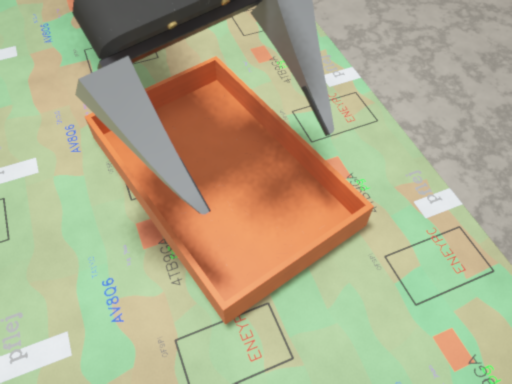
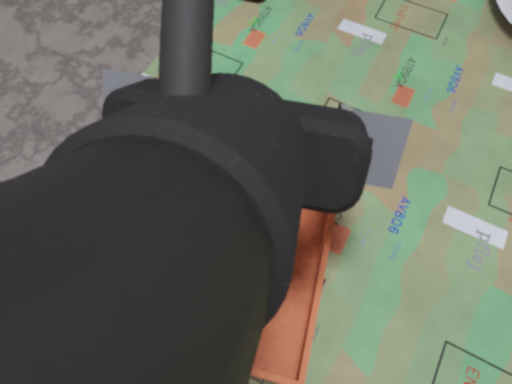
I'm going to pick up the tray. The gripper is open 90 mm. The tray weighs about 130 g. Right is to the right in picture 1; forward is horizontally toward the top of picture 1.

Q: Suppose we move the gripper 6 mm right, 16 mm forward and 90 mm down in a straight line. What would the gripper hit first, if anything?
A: The tray
